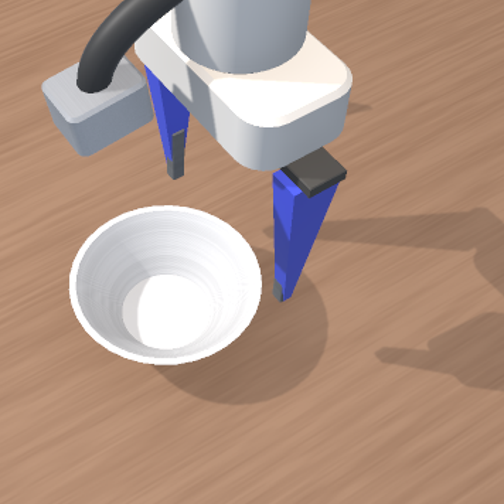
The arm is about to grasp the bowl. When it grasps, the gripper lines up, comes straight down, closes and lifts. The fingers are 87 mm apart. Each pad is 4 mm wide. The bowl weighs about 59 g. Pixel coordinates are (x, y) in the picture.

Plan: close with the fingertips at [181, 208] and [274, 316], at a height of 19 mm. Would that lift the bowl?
No
